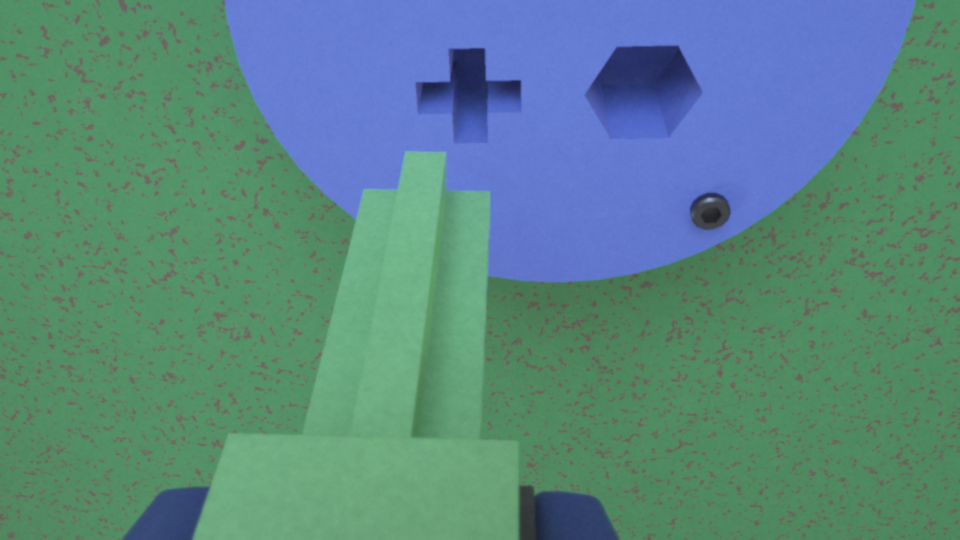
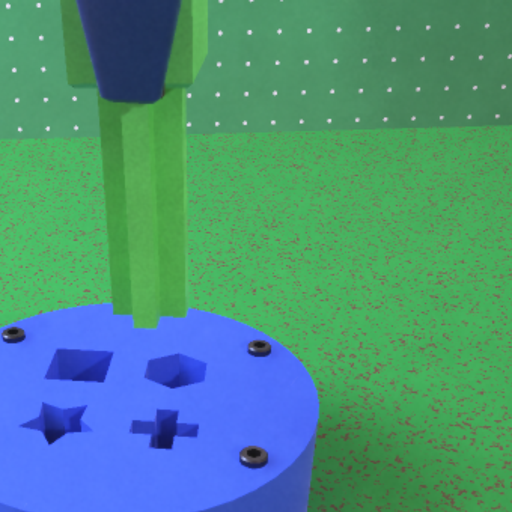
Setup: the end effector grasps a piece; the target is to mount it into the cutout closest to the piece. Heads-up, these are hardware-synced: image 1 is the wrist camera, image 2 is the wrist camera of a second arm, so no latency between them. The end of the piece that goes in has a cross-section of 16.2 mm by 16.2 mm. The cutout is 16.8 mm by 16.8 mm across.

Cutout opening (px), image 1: (468, 97)
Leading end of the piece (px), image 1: (427, 206)
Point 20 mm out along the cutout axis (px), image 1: (464, 162)
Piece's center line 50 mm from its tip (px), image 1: (383, 518)
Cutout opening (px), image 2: (164, 428)
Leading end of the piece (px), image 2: (151, 310)
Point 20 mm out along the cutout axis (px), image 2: (164, 359)
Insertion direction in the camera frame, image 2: [0.02, 0.82, 0.57]
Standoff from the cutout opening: 34.7 mm
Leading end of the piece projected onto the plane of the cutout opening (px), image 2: (152, 437)
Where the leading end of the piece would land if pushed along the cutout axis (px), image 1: (442, 84)

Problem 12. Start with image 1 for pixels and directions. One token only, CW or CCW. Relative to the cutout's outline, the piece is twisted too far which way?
CW

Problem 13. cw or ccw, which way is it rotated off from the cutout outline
cw

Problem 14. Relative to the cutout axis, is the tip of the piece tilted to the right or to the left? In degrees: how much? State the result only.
Right, 0.7°

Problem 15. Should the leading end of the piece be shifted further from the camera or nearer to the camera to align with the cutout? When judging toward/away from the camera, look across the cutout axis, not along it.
Further

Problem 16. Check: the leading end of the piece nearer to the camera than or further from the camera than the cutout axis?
Nearer

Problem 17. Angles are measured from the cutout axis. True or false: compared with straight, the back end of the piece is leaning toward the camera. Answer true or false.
true

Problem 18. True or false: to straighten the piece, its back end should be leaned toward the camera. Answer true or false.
false

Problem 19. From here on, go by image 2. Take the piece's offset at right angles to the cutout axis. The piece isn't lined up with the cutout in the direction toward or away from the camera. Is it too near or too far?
Too near
